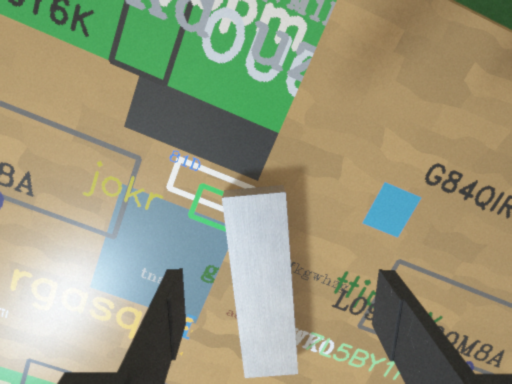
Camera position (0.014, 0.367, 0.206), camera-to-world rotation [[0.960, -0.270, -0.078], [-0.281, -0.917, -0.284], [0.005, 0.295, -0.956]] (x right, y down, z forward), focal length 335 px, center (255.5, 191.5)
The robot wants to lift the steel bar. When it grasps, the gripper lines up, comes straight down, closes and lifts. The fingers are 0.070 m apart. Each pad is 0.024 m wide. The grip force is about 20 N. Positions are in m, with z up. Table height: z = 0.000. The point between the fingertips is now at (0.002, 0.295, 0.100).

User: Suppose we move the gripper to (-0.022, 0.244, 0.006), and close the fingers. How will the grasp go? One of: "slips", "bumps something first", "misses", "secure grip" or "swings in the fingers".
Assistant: secure grip

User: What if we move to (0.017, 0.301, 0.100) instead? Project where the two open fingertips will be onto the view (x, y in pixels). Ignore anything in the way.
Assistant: (218, 270) and (413, 271)
